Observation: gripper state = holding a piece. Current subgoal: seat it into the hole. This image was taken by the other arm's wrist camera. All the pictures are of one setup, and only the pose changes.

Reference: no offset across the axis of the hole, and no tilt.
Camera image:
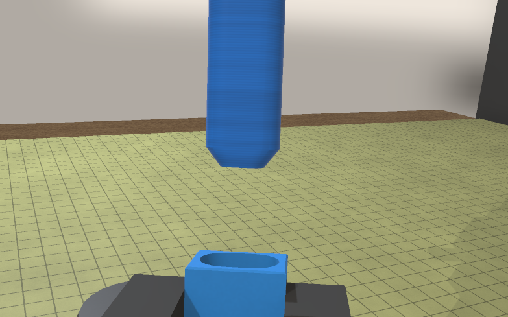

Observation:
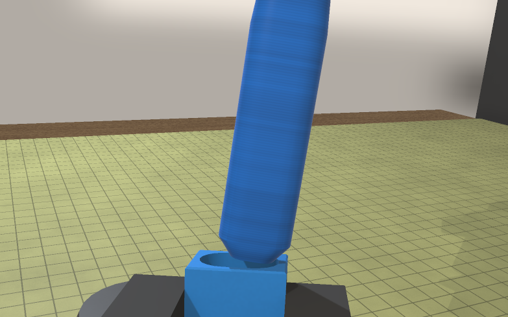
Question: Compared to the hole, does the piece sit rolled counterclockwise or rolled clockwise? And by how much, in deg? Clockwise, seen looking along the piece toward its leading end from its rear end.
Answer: Counterclockwise, 4°
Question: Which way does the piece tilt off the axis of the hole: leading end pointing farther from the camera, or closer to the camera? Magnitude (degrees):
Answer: Farther, 3°
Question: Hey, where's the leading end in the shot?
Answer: (251, 257)
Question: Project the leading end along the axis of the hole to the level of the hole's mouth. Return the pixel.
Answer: (251, 261)
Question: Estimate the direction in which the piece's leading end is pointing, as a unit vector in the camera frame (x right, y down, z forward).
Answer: [-0.16, 0.97, 0.18]
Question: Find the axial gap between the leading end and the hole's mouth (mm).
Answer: 1 mm

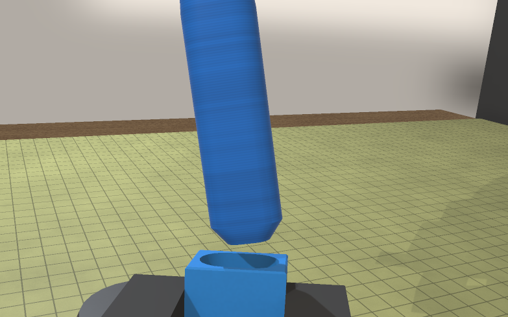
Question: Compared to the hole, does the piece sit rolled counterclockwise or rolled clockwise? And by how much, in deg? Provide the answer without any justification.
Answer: 0°
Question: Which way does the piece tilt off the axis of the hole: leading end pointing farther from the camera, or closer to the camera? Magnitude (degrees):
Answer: Closer, 1°
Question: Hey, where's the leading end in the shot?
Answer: (248, 240)
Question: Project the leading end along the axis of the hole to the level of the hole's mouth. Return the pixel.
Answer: (248, 260)
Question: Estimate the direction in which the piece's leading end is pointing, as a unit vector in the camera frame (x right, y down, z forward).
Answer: [0.13, 0.98, 0.13]
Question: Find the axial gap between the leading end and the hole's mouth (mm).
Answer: 4 mm

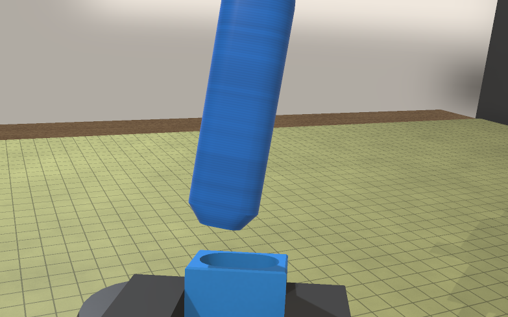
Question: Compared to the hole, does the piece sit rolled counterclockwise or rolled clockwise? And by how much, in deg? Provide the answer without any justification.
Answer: Clockwise, 4°
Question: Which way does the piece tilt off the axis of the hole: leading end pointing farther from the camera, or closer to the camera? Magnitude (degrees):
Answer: Closer, 1°
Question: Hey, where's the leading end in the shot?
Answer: (220, 225)
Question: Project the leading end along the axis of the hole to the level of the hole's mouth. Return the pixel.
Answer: (219, 256)
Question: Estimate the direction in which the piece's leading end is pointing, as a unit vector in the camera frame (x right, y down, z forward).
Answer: [-0.17, 0.98, 0.11]
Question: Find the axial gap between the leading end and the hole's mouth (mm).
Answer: 7 mm

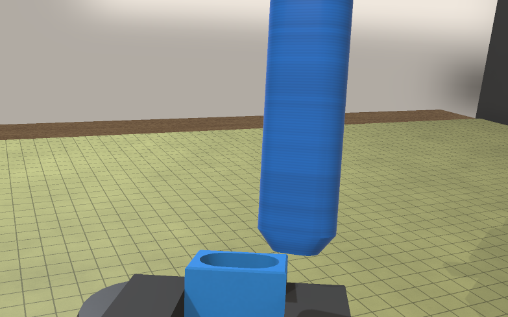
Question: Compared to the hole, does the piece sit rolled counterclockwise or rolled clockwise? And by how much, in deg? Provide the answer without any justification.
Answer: Clockwise, 16°
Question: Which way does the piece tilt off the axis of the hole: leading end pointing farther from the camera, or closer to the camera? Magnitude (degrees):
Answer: Closer, 1°
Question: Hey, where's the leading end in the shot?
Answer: (295, 251)
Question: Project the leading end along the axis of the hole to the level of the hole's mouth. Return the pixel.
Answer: (294, 275)
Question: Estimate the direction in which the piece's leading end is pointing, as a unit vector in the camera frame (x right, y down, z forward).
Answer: [-0.05, 0.99, 0.12]
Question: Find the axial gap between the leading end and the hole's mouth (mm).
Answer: 5 mm

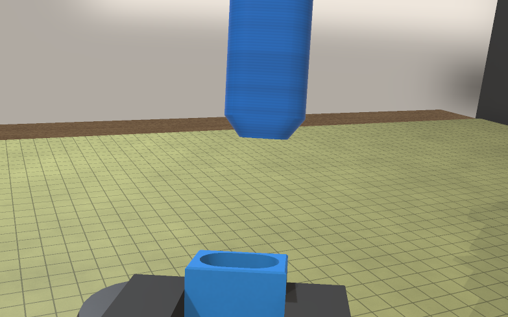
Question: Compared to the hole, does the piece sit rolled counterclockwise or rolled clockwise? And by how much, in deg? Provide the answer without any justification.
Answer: 0°
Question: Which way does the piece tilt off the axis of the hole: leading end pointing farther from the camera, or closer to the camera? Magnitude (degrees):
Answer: Closer, 1°
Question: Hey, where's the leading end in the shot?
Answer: (263, 138)
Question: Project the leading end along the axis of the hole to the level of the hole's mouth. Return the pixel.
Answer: (258, 272)
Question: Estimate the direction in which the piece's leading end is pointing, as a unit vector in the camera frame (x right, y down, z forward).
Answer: [-0.06, 0.99, 0.13]
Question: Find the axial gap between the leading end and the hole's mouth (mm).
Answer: 27 mm

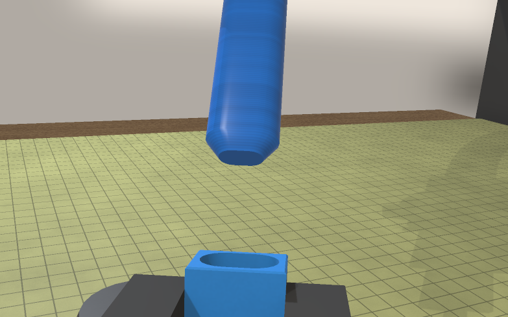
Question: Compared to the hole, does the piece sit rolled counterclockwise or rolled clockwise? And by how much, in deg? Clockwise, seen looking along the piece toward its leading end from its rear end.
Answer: Counterclockwise, 2°
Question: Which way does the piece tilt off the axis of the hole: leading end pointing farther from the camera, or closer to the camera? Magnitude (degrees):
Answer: Closer, 35°
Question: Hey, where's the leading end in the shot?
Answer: (240, 158)
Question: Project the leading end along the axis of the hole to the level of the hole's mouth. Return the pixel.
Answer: (237, 262)
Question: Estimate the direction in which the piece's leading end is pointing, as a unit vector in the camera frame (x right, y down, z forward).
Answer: [-0.06, 0.89, -0.45]
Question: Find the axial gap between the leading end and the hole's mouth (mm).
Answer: 22 mm

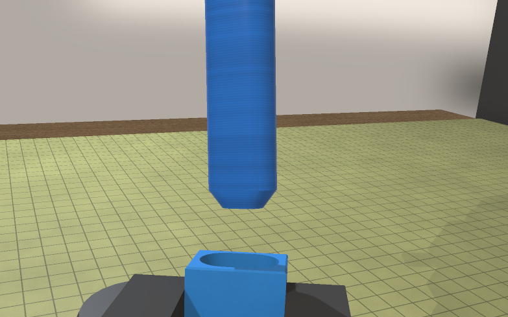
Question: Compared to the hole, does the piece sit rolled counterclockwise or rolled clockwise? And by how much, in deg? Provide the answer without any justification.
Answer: Clockwise, 20°
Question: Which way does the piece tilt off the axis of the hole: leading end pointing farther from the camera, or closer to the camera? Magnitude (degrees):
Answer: Closer, 4°
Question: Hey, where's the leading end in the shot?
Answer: (242, 207)
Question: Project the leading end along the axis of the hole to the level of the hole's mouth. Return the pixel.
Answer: (241, 255)
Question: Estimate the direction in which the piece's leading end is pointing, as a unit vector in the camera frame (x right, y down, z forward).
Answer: [0.01, 1.00, 0.07]
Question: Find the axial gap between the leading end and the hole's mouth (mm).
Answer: 11 mm
